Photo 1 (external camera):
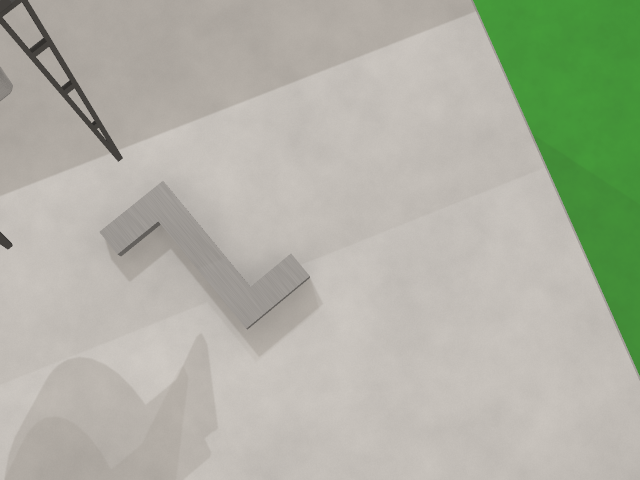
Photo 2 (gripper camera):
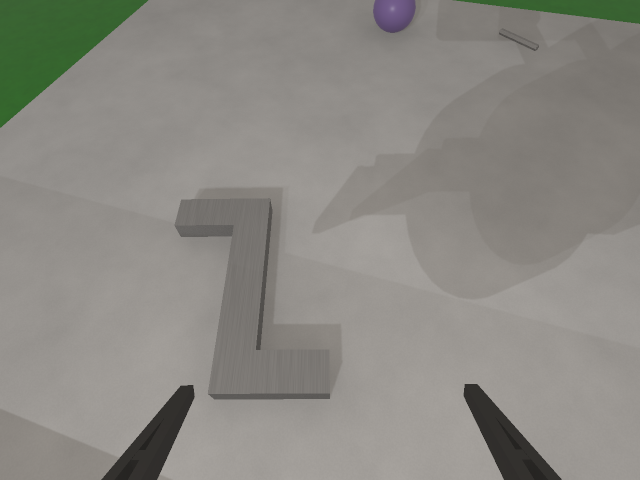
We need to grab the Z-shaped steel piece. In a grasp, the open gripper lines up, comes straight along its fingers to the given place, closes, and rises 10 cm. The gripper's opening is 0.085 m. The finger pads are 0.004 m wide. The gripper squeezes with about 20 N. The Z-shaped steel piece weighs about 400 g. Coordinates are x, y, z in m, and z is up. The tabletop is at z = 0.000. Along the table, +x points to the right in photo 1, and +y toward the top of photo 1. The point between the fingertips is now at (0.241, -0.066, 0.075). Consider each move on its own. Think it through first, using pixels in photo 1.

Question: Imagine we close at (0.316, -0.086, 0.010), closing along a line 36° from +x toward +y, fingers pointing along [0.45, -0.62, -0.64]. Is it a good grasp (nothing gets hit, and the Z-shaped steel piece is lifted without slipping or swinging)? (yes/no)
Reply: Open fingertips: (145, 281) and (244, 212)
Their height above the table: 0.010 m
Way in: clear.
The fingers overlap it by 0.007 m from their tips.
Width at the pads: 0.021 m
Once gripped, the pads press on it about 5° from head-on.
Weight: about 400 g
Center of mass: (205, 254)
The pads can hold that.
Answer: yes

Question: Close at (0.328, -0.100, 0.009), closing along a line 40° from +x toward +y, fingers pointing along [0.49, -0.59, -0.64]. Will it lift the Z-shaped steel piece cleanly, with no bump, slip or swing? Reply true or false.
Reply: Open fingertips: (164, 304) and (258, 227)
Their height above the table: 0.009 m
Way in: clear.
The fingers overlap it by 0.009 m from their tips.
Width at the pads: 0.020 m
Once gripped, the pads press on it head-on.
Weight: about 400 g
Center of mass: (205, 254)
The pads can hold that.
Answer: true

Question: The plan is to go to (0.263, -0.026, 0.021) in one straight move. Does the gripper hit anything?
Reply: Path of the gripper's tip: (65, 202) to (118, 160)
Height above the table: 0.075 m to 0.021 m
Nothing is in the way.
Answer: No.

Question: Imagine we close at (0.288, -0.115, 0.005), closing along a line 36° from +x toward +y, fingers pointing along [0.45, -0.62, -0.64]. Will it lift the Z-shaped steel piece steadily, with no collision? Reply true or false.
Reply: Open fingertips: (106, 323) and (205, 252)
Their height above the table: 0.005 m
Way in: a finger hits the Z-shaped steel piece at (194, 238).
Answer: false

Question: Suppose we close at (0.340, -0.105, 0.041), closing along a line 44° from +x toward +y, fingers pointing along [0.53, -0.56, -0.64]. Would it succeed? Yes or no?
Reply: Open fingertips: (176, 311) and (269, 224)
Their height above the table: 0.041 m
Way in: clear.
Between the pads: nothing. They close 0.034 m to the side of it.
Answer: No

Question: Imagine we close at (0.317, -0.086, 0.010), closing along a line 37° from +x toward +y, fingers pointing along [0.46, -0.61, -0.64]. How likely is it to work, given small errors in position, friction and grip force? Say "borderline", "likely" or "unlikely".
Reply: Open fingertips: (148, 282) and (245, 210)
Their height above the table: 0.010 m
Way in: clear.
The fingers overlap it by 0.007 m from their tips.
Width at the pads: 0.020 m
Once gripped, the pads press on it head-on.
Weight: about 400 g
Center of mass: (205, 254)
The pads can hold that.
Answer: likely

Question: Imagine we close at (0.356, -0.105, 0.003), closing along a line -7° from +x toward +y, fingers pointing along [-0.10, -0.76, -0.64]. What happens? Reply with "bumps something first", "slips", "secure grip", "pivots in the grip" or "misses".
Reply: Open fingertips: (193, 266) and (311, 281)
Their height above the table: 0.003 m
Way in: a finger hits the Z-shaped steel piece at (194, 243).
Answer: bumps something first

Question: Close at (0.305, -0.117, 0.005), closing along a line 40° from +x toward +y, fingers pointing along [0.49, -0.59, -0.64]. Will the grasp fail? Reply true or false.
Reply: Open fingertips: (132, 329) and (226, 252)
Their height above the table: 0.005 m
Way in: clear.
The fingers overlap it by 0.014 m from their tips.
Width at the pads: 0.020 m
Once gripped, the pads press on it head-on.
Weight: about 400 g
Center of mass: (205, 254)
The pads can hold that.
Answer: false
